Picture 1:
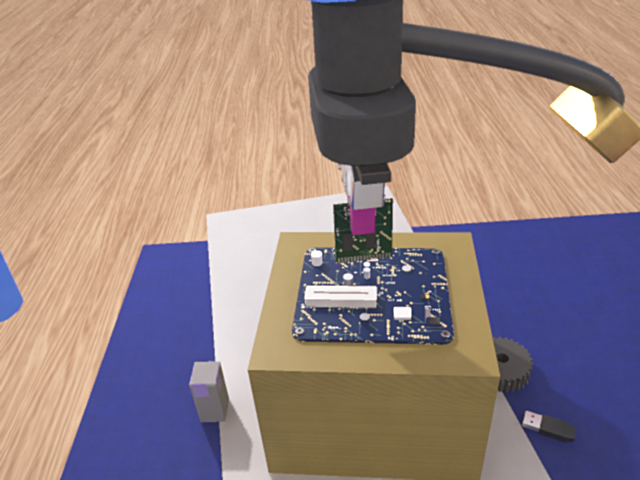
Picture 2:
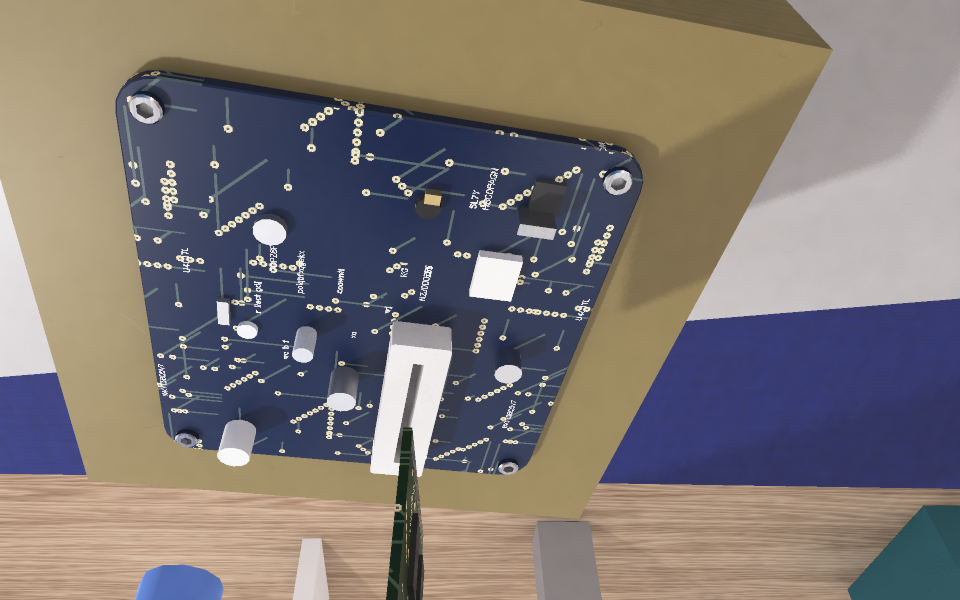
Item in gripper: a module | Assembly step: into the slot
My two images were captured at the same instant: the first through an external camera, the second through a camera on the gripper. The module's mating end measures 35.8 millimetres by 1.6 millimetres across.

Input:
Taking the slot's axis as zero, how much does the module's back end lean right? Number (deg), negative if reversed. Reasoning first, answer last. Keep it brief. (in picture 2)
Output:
Leading end at [414, 486]
20 mm back along its center line: [406, 589]
If it were straight, that would be at [410, 589]
The difference has a component of 4.0 px left
At about 6.01 px/mm, that's 4.0 / 6.01 = 0.7 mm
Its back end leans asin(0.7 / 20) = 2° that way, so its leading end points right
Final answer: -2
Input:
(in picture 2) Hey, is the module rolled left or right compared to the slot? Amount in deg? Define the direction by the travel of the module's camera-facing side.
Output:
left, 11°
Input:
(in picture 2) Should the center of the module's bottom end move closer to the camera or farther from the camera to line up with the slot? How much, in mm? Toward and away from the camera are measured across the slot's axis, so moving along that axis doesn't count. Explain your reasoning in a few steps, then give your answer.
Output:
Picture 2: leading end at [414, 486], slot at [407, 417]
Picture 1: leading end at [364, 259], slot at [340, 292]
Let g be the gap along the axis, d the offset away from picture 2's camera, and s the offset to the right in picture 2
s ≈ 2.0 mm
In picture 2 it looks 12.7 mm out along the axis: 0.79 g + 0.62 d = 12.7
In picture 1 it looks 15.7 mm across the axis (right is positive): -1.0 d + 0.01 s = 15.7
Solving: g = 28.4 mm, d = -15.7 mm
Final answer: farther, 15.7 mm
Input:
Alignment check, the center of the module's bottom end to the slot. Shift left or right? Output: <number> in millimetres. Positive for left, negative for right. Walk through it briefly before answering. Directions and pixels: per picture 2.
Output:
Leading end at [414, 486], slot at [407, 417]
Gap along the axis ≈ 28.5 mm
Pushed straight in, it lands at [418, 372]
Its miss has a component of 9.1 px right
Scale that way ≈ 4.48 px/mm
Offset = 9.1 / 4.48 = 2.0 mm
Final answer: 2.0
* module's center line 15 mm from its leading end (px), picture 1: [363, 240]
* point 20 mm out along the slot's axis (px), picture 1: [339, 269]
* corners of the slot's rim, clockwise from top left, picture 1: [313, 291], [368, 291], [368, 294], [313, 293]
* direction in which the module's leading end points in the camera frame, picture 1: [0.05, 0.82, 0.57]
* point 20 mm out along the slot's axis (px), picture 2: [403, 492]
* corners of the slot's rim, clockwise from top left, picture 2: [413, 363], [424, 365], [402, 463], [393, 462]
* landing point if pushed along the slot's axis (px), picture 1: [364, 293]
